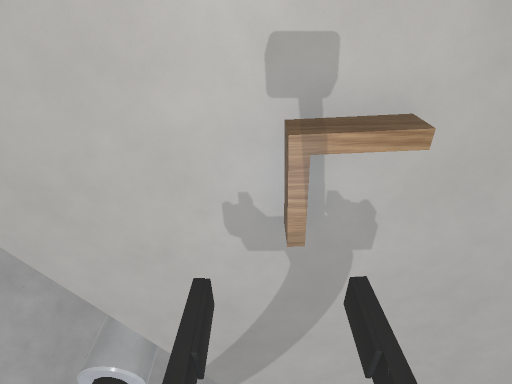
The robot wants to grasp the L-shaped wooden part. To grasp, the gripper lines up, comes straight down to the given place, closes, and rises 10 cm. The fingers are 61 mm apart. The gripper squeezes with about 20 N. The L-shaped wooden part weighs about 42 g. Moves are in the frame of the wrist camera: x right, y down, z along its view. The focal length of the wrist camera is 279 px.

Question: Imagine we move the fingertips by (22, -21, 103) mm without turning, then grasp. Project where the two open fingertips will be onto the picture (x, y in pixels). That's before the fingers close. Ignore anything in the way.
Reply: (259, 222) and (332, 221)

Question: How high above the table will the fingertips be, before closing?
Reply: 11 mm

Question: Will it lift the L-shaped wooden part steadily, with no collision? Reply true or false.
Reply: true

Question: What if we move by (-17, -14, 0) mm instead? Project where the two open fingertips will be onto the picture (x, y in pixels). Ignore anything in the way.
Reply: (176, 261) and (309, 259)

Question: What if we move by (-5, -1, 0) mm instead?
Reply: (201, 288) and (334, 287)

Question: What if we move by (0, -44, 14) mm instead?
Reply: (217, 195) and (336, 193)

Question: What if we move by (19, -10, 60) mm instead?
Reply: (254, 245) and (344, 244)

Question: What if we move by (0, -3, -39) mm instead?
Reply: (194, 325) and (385, 323)

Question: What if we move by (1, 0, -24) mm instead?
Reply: (204, 315) and (369, 313)

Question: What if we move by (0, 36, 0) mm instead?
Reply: (212, 369) and (346, 368)

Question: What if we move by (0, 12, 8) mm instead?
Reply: (215, 310) and (340, 308)
